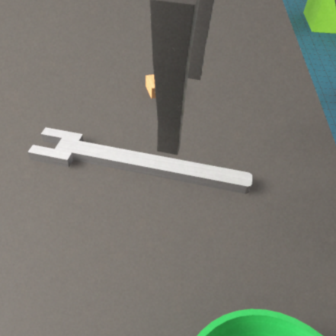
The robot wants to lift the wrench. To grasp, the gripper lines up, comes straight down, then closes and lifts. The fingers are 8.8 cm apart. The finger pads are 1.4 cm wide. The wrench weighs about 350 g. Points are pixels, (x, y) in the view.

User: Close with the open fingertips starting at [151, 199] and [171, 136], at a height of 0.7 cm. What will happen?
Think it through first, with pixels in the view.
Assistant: Way in: clear.
The fingers overlap it by 0.3 cm from their tips.
Width at the pads: 1.7 cm
Once gripped, the pads press on it head-on.
Weight: about 350 g
Center of mass: [129, 160], 3.2 cm horizontally from the middle of where it's gripped
The pads can hold that.
Answer: It's held firmly, and lifts cleanly.
